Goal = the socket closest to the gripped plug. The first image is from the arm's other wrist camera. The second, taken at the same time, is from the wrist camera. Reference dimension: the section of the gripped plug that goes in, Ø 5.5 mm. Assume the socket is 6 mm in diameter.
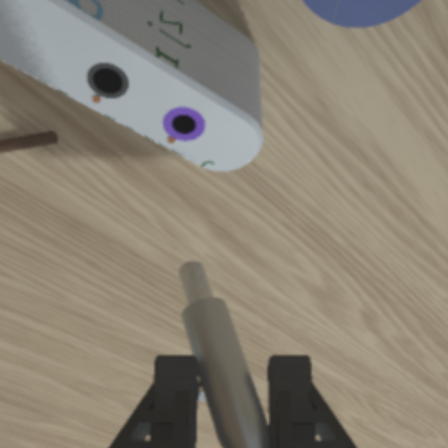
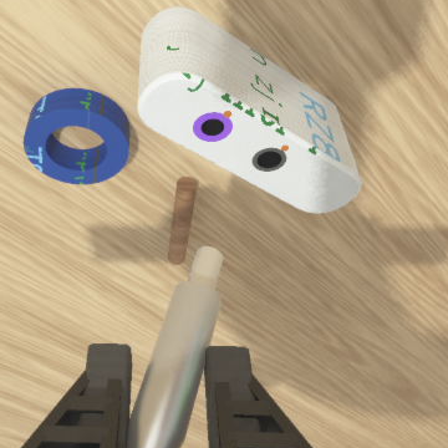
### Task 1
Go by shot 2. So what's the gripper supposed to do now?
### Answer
Swing the gripped plug's tail end 17 degrees to the right and 4 degrees further from the camera, pivoting on its leading end. Move the gripped plug 2.6 mm to the right and 2.3 mm further from the camera. Then push it straight in.
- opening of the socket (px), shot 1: (184, 124)
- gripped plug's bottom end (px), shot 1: (189, 266)
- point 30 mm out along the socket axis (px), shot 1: (177, 220)
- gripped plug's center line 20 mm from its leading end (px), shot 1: (216, 350)
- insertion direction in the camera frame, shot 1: [0.00, -0.85, 0.52]
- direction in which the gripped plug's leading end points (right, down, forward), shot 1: [-0.29, -0.83, 0.48]
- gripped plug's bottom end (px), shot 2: (210, 252)
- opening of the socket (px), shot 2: (212, 127)
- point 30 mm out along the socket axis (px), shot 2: (220, 217)
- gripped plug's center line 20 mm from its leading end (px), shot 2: (184, 337)
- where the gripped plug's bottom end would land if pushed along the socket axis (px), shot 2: (201, 121)
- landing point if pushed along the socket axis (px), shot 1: (196, 131)
